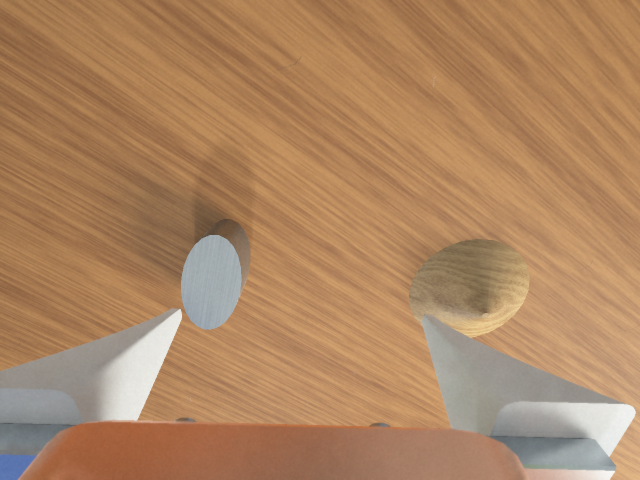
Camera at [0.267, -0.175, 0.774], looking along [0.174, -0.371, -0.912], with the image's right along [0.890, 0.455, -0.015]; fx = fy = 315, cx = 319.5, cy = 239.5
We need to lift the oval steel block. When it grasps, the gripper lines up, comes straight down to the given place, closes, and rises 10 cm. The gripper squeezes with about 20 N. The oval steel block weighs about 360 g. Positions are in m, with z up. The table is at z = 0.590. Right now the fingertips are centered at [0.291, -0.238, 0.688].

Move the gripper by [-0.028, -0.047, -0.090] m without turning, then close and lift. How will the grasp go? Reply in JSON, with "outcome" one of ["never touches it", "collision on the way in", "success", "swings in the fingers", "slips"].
{"outcome": "success"}

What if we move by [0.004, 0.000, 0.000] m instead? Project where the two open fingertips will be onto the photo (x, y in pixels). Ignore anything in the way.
[192, 317] and [431, 322]

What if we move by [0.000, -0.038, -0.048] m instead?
[198, 309] and [353, 312]

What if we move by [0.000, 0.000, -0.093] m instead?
[245, 217] and [379, 220]

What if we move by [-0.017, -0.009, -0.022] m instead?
[157, 278] and [359, 282]

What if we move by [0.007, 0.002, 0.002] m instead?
[199, 320] and [443, 326]

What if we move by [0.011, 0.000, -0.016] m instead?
[226, 299] and [435, 304]

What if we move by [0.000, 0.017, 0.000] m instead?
[197, 273] and [453, 279]
